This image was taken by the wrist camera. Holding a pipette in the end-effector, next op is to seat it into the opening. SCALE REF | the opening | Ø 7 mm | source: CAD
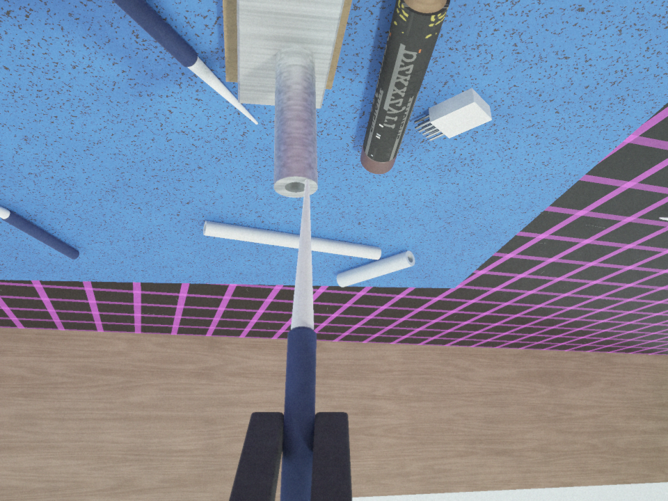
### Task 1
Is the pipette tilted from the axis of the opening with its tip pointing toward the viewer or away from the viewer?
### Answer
Away
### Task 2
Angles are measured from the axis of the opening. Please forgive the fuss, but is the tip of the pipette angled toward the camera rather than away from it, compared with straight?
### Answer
No
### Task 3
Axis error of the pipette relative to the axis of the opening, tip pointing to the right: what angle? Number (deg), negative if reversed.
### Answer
2
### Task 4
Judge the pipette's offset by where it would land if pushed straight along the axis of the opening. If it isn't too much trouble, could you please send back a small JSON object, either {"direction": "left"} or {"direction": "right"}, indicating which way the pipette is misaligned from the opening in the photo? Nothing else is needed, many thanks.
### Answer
{"direction": "right"}
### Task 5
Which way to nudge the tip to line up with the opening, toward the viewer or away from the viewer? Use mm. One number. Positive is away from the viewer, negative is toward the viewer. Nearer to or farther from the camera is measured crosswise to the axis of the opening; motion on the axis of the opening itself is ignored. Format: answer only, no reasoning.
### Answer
5
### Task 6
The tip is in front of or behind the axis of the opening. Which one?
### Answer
In front
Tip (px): (307,180)
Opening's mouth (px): (295,187)
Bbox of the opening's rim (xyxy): [284, 182, 306, 192]
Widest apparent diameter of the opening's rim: 22 px
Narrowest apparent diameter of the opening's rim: 10 px
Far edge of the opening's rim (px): (295,192)
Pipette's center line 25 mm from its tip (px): (304,250)
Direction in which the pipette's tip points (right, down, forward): [0.00, -0.87, 0.49]
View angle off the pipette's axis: 54°
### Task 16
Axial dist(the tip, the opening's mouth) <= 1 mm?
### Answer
Yes
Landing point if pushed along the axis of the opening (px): (307,179)
